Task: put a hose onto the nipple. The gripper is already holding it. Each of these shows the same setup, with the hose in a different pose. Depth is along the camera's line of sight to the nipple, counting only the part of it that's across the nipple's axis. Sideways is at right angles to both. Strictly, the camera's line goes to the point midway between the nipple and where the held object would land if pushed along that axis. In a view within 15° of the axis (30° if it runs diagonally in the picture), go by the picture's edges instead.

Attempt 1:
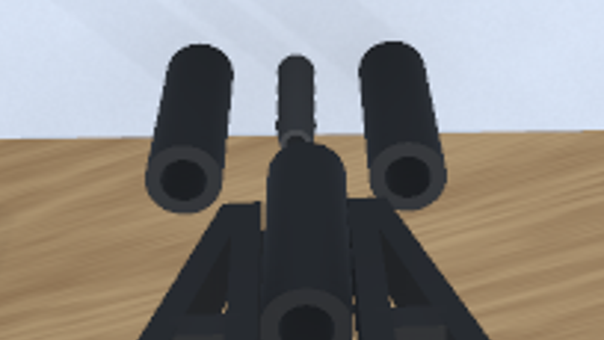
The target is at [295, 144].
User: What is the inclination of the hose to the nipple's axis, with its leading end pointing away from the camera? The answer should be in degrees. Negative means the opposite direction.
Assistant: -0.4
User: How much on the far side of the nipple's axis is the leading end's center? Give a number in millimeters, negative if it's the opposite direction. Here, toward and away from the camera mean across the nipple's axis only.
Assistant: -1
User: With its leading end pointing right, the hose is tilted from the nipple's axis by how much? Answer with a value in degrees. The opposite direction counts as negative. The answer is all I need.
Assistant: 0.4
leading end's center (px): [306, 175]
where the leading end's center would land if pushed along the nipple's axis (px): [306, 137]

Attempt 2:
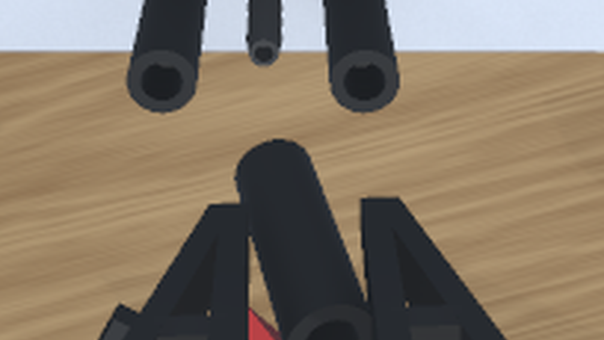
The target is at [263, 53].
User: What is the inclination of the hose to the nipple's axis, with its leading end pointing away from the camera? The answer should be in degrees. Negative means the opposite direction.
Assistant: -4.6
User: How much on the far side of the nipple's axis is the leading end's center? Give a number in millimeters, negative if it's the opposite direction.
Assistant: 1
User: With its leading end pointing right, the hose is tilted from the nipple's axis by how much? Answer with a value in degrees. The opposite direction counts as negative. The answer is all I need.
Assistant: -12.3
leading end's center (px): [273, 171]
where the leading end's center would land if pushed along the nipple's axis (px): [273, 61]

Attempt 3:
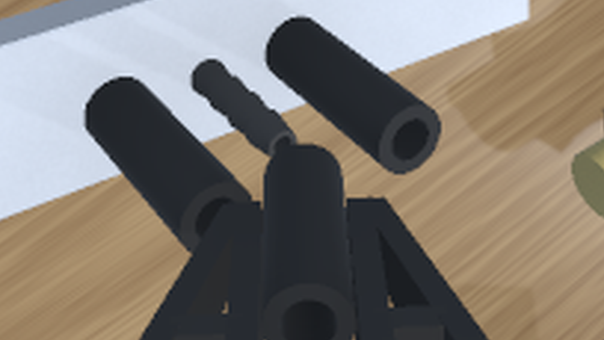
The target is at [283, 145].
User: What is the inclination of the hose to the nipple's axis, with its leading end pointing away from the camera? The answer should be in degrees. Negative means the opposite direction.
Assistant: 22.8
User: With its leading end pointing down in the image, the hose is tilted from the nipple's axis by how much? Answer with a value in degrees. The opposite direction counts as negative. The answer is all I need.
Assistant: -21.0
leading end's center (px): [303, 177]
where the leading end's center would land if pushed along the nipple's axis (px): [277, 152]

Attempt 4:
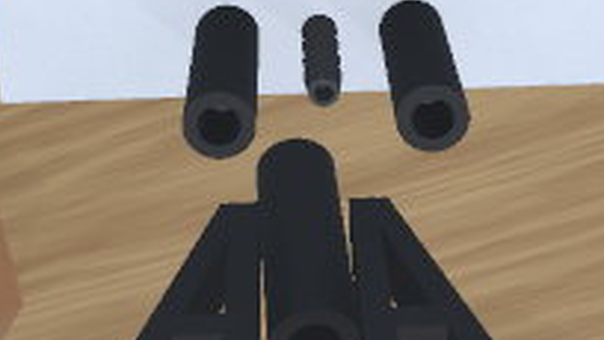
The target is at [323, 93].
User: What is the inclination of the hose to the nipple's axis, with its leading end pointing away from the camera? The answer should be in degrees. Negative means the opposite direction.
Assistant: -7.8
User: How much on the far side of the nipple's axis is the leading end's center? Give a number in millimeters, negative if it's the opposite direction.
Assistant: 1
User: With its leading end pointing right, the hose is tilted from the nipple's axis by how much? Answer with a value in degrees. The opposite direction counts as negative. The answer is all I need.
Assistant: -2.9
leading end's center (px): [295, 169]
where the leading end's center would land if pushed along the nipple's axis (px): [293, 100]

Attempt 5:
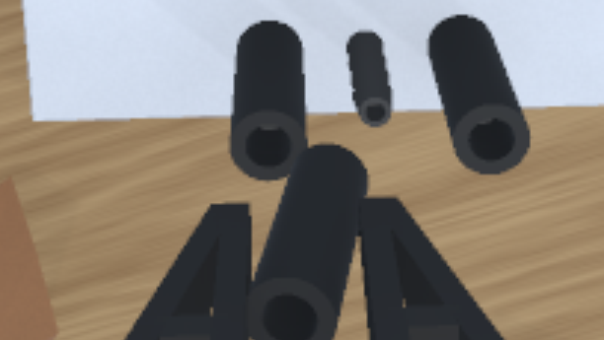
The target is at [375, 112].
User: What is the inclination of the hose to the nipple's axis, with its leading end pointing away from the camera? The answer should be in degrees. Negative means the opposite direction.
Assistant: 1.5
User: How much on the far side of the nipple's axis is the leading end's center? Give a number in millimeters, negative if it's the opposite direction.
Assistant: 3
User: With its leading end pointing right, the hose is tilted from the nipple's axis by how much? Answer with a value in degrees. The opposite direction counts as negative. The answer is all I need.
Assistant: 10.3
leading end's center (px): [329, 178]
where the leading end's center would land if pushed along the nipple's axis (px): [326, 135]

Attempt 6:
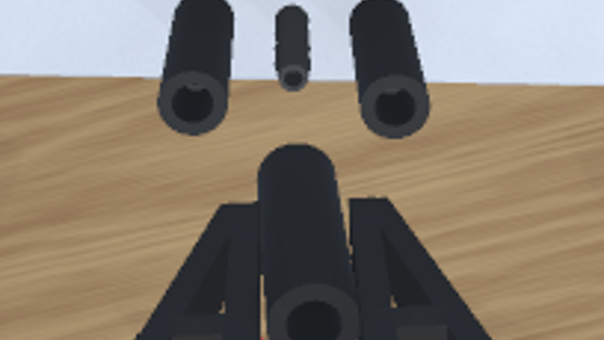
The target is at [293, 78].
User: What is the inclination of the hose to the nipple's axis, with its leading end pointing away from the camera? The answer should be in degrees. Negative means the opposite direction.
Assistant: -0.3
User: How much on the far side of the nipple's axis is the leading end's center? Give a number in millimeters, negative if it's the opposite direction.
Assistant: 0
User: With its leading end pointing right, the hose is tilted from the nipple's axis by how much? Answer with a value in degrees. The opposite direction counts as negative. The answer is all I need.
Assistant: -2.8
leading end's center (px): [296, 177]
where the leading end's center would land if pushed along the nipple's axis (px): [293, 77]

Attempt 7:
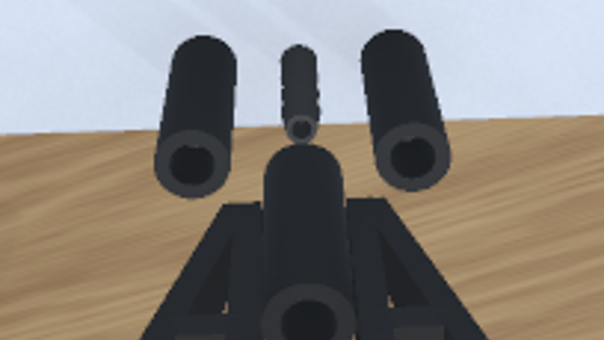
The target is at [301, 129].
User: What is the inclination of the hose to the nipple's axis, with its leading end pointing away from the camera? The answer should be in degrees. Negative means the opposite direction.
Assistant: 0.0
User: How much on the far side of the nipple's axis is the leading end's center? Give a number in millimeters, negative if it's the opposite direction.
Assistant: 0
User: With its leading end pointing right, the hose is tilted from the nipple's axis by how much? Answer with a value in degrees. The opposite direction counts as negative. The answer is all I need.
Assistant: 0.0
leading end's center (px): [303, 177]
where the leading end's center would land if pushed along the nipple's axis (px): [301, 129]

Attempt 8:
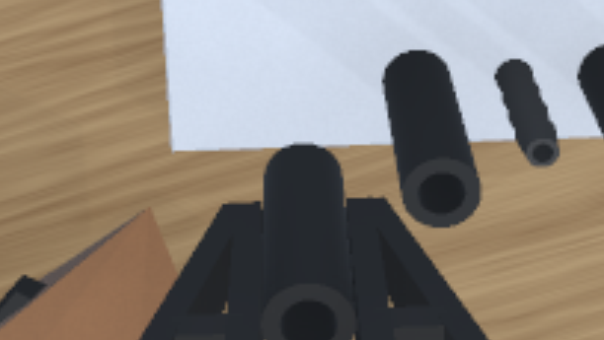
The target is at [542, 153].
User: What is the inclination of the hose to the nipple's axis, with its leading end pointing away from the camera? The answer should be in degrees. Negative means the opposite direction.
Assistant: 1.9
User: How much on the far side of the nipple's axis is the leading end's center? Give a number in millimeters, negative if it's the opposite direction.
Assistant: -7
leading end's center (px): [303, 177]
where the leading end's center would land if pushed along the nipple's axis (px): [302, 154]
